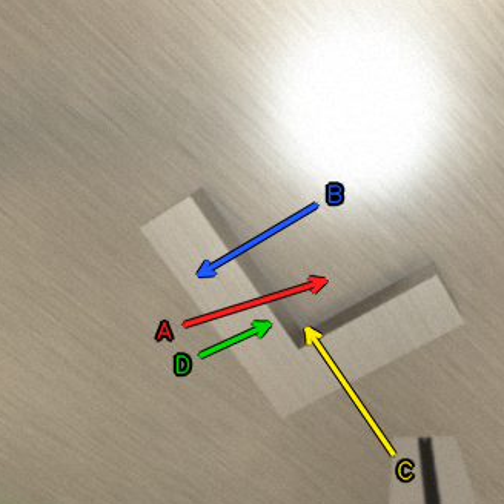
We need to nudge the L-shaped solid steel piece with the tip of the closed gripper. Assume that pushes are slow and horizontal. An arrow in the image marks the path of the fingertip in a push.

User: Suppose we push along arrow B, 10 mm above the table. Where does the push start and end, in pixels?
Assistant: From (315, 205) to (199, 274)

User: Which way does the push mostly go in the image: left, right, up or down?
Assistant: left

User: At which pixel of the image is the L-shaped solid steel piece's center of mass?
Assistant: (299, 316)

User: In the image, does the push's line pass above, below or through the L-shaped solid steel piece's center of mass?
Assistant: Above it

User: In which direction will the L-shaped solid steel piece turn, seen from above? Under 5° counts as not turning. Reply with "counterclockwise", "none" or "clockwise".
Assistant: counterclockwise
